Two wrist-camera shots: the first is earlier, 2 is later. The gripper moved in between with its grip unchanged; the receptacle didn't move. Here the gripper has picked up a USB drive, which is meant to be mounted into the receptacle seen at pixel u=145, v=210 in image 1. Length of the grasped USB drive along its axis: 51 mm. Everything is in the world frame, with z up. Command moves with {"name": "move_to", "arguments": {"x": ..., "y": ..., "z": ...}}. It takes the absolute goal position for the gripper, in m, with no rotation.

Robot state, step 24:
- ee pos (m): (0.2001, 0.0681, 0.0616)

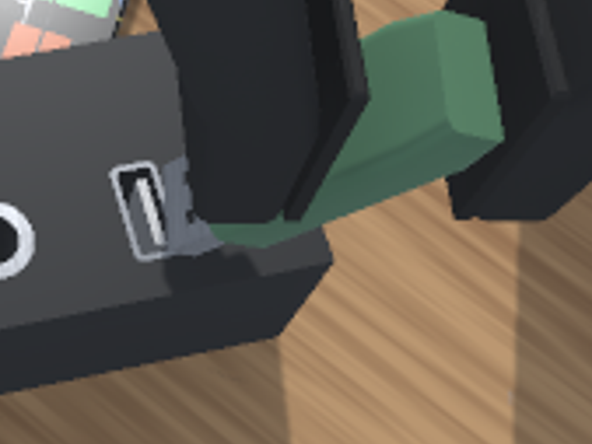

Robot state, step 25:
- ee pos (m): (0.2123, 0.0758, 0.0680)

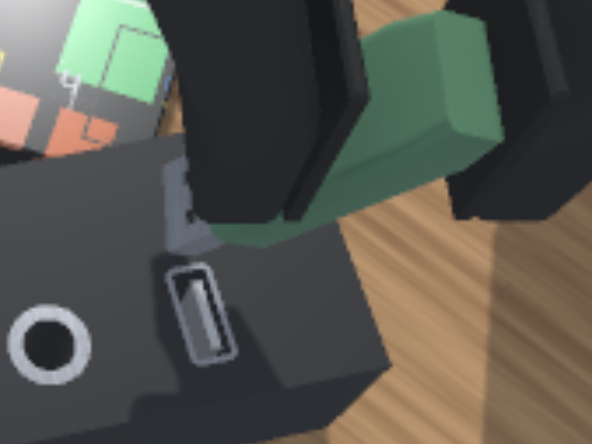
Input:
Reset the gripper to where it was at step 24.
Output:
{"name": "move_to", "arguments": {"x": 0.2001, "y": 0.0681, "z": 0.0616}}

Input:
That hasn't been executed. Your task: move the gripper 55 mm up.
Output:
{"name": "move_to", "arguments": {"x": 0.2123, "y": 0.0758, "z": 0.1230}}
